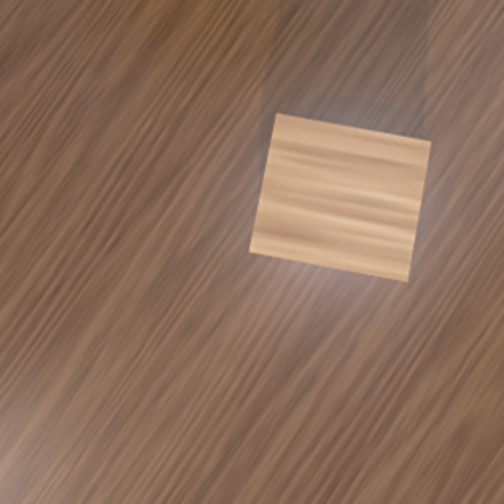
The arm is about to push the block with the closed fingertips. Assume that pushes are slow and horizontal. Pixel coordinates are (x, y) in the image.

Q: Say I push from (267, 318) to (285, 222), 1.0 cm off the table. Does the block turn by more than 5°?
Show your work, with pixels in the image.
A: In the image, it goes mostly up.
The center of mass is at (341, 197).
The push's line passes left of the center of mass.
Pushing up, left of the center of mass, turns it clockwise.
Answer: Yes.
